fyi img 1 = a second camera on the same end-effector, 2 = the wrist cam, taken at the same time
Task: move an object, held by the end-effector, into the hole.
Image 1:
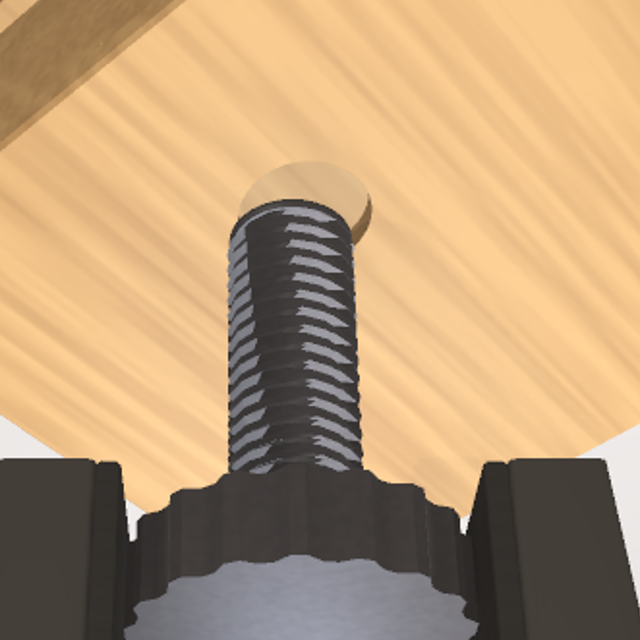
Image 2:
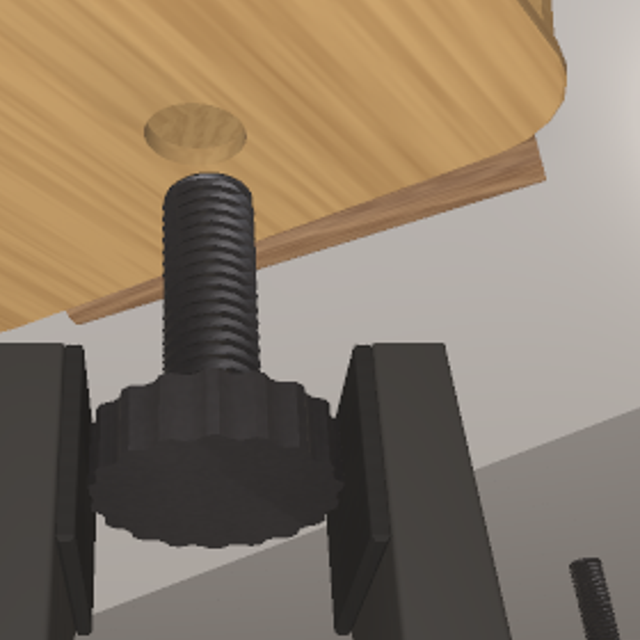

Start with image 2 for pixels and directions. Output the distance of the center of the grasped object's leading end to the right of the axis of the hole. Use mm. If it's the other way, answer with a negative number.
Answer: +1.8
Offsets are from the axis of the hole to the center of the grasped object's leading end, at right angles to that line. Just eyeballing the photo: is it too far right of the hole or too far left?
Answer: It's too far right.
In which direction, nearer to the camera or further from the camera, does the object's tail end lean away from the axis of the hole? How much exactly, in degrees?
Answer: 8° nearer
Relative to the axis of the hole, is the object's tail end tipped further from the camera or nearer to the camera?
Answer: Nearer
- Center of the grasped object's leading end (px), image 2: [208, 201]
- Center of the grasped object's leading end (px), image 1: [290, 239]
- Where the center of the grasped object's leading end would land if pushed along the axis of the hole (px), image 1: [284, 188]
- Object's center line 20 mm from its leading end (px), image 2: [211, 357]
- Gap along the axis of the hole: 6.2 mm
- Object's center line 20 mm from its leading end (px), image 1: [295, 452]
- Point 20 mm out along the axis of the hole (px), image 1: [329, 392]
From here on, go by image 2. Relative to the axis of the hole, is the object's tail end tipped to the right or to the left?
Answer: Right
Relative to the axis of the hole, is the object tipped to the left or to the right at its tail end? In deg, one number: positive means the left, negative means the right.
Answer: -3
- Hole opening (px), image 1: [305, 215]
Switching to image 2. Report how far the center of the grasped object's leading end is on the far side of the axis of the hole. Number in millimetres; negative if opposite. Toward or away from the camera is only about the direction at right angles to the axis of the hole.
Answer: +2.9
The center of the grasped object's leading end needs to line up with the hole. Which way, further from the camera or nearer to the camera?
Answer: Nearer
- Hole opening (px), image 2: [195, 135]
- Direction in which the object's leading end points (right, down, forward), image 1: [0.00, -0.87, 0.49]
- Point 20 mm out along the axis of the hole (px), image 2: [184, 301]
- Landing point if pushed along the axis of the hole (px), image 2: [210, 152]
